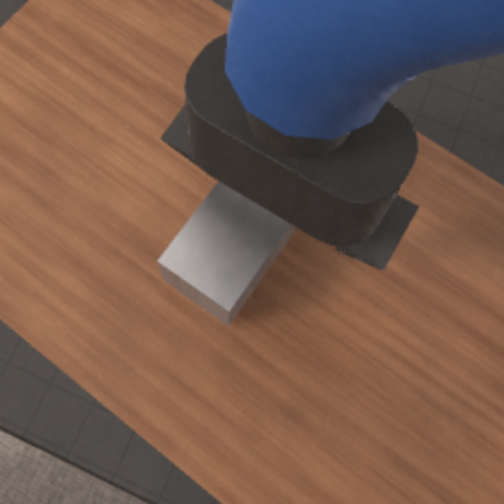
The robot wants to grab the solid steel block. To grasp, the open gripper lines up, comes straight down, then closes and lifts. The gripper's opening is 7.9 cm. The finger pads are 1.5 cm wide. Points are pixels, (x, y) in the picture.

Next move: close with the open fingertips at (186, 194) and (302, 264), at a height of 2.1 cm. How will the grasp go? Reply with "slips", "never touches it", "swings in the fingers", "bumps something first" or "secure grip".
secure grip
